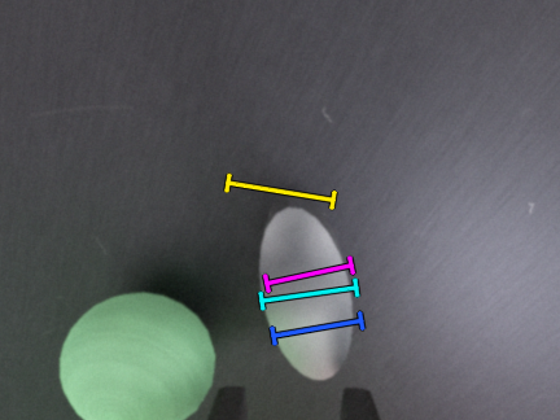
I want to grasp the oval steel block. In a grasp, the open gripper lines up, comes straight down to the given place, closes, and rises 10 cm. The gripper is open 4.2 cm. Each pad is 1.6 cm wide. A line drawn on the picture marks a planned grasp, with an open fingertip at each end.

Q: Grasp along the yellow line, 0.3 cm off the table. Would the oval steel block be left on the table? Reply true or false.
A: true
